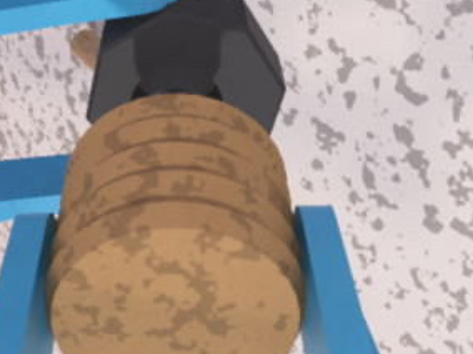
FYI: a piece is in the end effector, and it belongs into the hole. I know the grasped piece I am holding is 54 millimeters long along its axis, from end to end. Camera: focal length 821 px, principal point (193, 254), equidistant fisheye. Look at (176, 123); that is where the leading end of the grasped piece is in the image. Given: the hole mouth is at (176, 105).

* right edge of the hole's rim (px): (222, 105)
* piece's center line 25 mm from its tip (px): (175, 202)
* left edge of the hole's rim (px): (130, 106)
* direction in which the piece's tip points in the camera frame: [-0.01, -0.64, 0.77]
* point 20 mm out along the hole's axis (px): (176, 161)
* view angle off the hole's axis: 29°
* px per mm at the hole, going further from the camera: 4.4
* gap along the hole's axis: 8 mm
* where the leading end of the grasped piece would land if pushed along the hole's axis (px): (176, 102)
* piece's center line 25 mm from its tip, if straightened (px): (176, 201)

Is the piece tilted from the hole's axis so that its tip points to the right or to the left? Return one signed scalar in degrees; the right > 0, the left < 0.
0
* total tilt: 0°
